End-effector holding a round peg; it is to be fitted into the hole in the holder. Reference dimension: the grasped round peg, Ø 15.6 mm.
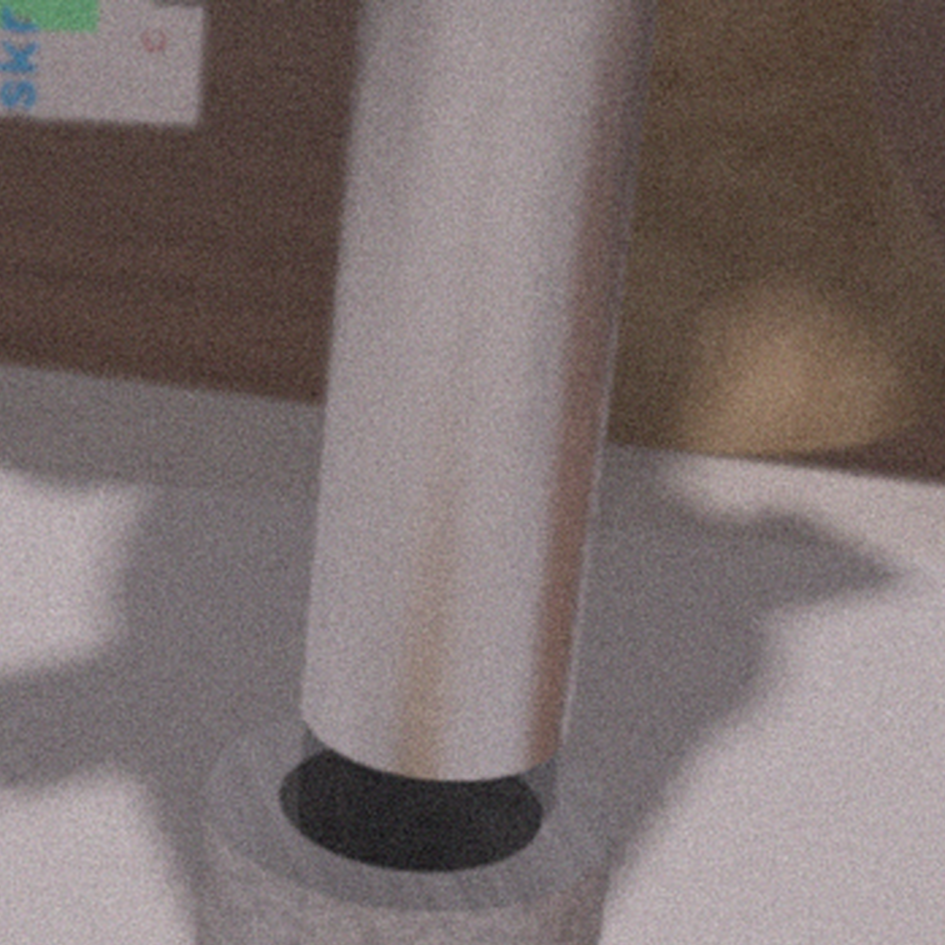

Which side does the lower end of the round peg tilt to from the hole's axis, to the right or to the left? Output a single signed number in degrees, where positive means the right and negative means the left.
0.0
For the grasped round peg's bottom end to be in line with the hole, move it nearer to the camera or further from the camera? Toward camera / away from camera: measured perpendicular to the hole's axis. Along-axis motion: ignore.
Further
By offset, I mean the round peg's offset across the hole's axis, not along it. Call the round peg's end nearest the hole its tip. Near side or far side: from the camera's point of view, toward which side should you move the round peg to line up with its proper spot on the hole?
Far side
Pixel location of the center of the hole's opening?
(411,804)
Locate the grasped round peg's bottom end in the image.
(435,713)
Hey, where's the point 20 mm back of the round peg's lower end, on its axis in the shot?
(467,397)
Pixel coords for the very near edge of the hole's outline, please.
(404,871)
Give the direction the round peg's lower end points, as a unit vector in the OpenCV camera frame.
[-0.09, 0.89, 0.45]
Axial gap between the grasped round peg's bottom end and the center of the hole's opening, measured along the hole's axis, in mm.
6.8 mm
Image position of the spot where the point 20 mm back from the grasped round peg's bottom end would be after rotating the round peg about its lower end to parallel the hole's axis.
(467,397)
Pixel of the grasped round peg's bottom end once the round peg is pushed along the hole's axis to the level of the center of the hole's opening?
(424,815)
